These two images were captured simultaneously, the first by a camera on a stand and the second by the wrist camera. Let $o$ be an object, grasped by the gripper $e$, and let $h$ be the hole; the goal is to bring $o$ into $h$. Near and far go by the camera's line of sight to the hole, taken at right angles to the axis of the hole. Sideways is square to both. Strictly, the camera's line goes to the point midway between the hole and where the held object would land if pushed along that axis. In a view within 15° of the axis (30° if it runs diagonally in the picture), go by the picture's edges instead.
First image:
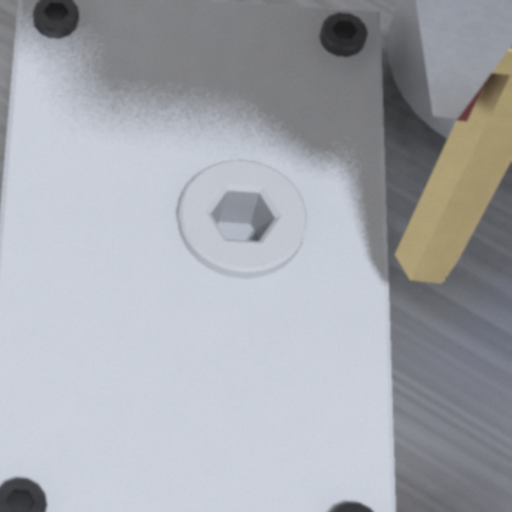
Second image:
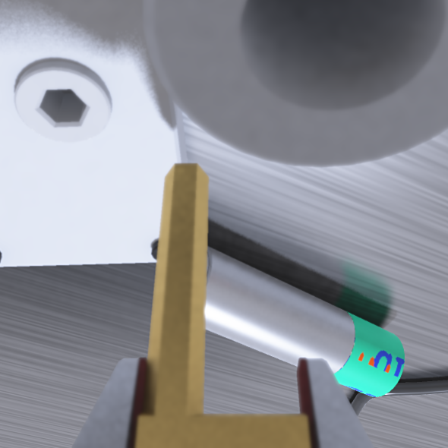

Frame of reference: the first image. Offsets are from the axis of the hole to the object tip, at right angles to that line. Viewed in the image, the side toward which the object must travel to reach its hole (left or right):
Left
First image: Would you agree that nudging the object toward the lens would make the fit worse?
Yes
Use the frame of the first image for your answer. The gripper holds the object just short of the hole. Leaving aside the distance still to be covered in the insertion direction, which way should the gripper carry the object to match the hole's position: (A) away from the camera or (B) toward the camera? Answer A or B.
A
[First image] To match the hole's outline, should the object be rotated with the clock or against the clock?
against
